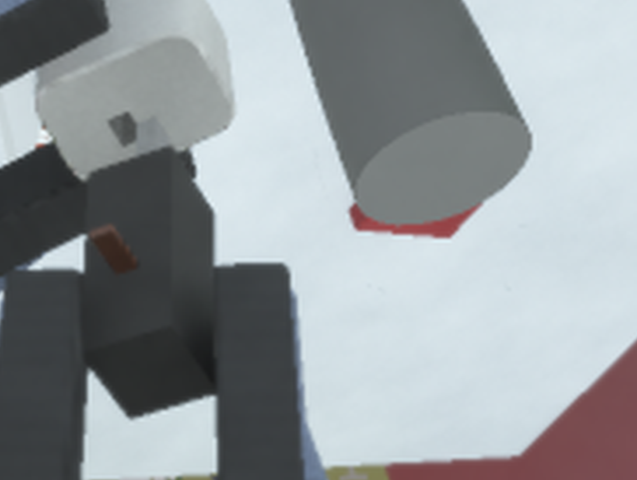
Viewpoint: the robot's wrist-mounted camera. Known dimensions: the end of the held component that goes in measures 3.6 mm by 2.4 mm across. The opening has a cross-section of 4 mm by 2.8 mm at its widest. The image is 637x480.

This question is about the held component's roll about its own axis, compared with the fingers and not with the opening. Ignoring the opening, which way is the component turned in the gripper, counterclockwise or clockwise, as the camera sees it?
It's turned counterclockwise in the gripper.
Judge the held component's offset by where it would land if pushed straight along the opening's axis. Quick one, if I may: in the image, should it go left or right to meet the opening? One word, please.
left
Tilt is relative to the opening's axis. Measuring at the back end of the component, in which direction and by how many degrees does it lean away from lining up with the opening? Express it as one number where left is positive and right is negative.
+2°
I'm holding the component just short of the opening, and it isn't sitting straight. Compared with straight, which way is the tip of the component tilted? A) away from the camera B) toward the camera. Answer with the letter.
B
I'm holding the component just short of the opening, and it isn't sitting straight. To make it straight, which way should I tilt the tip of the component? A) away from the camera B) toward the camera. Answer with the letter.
A
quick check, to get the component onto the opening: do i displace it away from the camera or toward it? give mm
away from the camera, 0.8 mm
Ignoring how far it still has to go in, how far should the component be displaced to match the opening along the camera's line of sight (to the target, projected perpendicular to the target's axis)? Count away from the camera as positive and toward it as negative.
+0.8 mm
